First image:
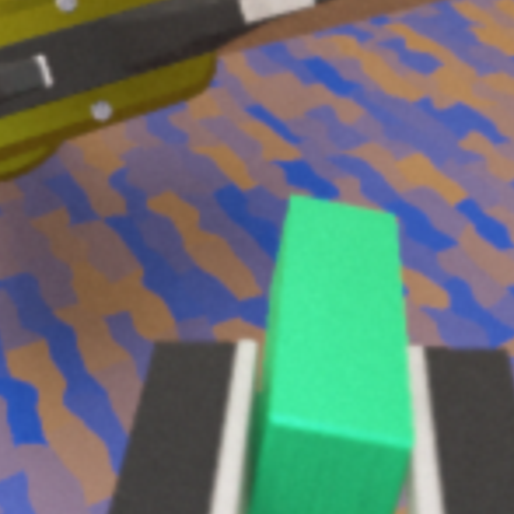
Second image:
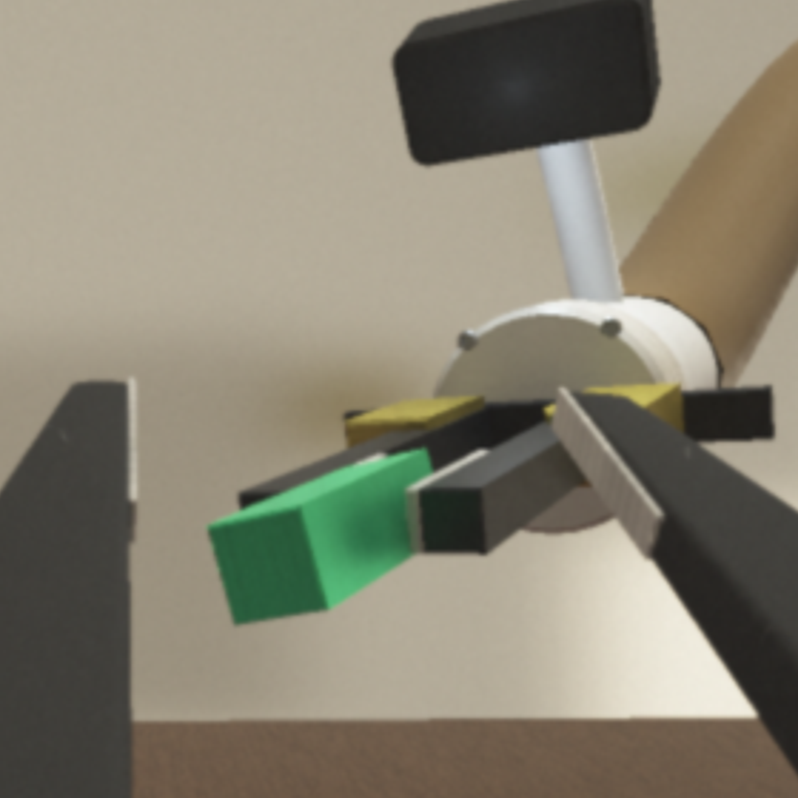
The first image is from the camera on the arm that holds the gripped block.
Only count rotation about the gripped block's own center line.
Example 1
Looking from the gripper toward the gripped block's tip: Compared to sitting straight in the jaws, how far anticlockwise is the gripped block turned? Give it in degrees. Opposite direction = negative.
-11
